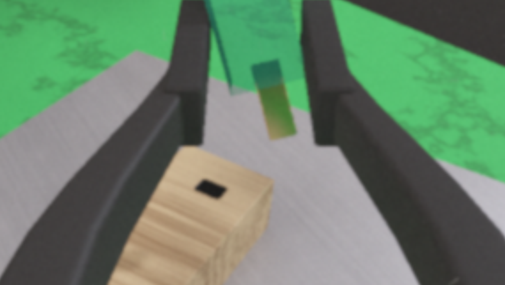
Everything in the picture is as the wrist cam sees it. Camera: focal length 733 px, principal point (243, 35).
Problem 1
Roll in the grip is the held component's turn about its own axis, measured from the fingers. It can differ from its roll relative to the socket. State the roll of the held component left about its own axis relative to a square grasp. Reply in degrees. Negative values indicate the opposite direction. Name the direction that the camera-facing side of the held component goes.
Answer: 1
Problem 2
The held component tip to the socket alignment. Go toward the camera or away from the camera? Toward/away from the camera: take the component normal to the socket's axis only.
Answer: Away
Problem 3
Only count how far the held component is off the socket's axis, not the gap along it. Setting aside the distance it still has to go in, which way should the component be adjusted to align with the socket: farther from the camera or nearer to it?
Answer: Farther
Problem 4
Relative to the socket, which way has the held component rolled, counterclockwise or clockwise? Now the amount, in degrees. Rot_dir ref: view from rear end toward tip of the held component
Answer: Counterclockwise, 29°
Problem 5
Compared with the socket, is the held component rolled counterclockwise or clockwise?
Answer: Counterclockwise
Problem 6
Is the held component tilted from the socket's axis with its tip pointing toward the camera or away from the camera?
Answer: Toward
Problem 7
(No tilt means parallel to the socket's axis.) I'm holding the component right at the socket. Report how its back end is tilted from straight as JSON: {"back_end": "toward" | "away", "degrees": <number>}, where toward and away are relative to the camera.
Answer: {"back_end": "away", "degrees": 13}
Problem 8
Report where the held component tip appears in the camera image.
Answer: (283, 134)
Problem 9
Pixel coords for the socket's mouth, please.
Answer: (210, 188)
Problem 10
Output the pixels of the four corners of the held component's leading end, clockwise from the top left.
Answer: (269, 134), (296, 128), (297, 135), (269, 141)
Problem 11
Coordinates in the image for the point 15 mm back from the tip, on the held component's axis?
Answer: (265, 65)
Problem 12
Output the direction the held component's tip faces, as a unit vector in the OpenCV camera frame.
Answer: [0.25, 0.94, 0.22]
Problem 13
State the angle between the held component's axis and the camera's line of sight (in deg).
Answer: 69°
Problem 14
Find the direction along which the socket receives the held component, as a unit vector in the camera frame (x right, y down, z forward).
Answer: [-0.09, 0.88, 0.46]
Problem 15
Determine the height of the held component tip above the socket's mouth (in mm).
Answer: 21.6 mm
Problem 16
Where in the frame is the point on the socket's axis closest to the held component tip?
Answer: (218, 107)
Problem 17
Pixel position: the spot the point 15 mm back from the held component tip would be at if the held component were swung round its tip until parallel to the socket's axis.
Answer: (292, 70)
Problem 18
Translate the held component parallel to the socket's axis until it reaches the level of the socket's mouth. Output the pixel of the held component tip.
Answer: (271, 217)
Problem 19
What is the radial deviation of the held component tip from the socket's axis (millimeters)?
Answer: 15.6 mm
